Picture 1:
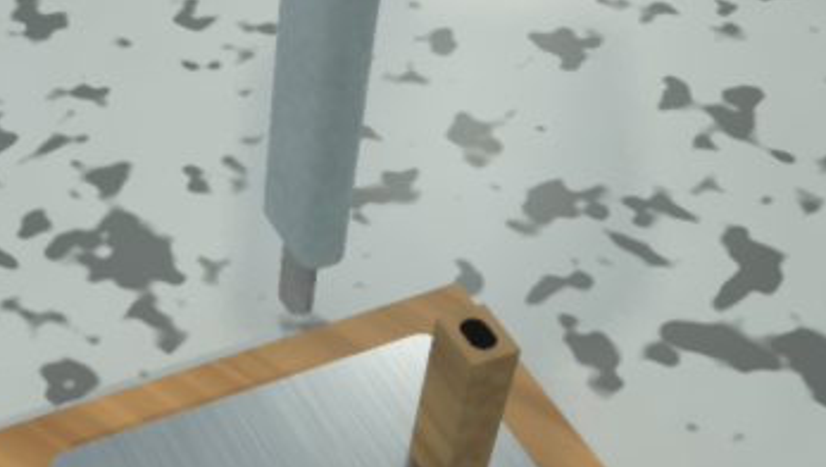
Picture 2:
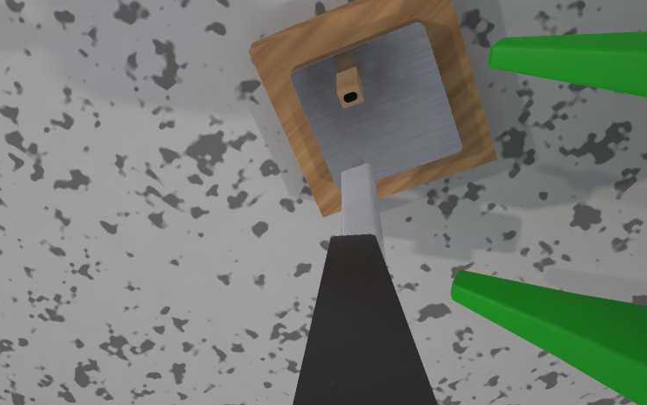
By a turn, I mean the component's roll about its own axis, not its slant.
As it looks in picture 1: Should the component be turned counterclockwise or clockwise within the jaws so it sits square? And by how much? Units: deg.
16° clockwise
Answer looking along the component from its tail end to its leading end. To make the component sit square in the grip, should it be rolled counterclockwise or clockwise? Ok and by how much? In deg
16° clockwise
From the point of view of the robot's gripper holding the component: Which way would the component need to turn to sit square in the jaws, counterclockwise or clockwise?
Clockwise
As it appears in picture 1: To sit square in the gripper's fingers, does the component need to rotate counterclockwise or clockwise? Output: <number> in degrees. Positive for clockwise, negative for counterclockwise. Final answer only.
16
